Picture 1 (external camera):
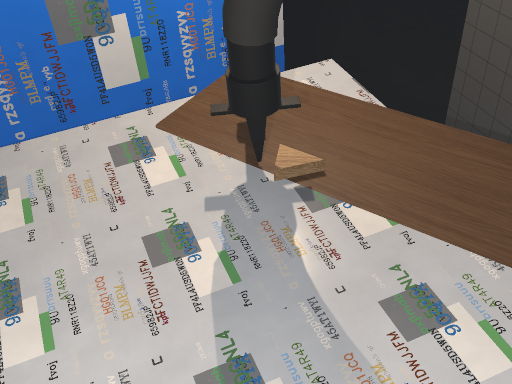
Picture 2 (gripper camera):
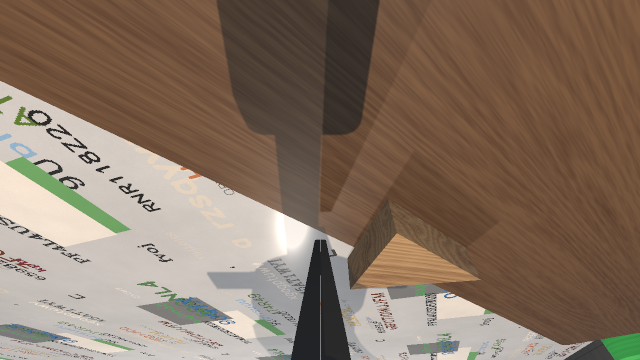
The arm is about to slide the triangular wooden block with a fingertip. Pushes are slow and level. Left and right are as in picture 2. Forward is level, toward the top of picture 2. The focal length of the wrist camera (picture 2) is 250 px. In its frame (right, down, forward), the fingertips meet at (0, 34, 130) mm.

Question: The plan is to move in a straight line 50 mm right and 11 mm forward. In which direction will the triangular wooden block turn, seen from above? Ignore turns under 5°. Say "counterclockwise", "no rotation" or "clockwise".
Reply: clockwise

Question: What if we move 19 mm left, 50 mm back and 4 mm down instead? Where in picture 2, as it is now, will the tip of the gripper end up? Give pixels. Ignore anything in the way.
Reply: (292, 280)

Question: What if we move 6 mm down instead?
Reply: (320, 234)

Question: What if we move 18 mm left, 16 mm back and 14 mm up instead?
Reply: (286, 285)

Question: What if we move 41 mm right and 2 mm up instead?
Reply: (399, 248)
